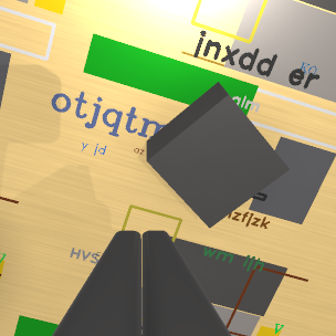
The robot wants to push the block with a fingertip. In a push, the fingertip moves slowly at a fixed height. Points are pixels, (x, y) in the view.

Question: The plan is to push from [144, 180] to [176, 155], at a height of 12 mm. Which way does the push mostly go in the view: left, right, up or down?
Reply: right

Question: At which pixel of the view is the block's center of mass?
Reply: [214, 154]

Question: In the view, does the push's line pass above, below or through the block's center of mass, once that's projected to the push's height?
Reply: Above it

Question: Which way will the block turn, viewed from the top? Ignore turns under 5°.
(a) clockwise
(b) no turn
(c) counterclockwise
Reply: a
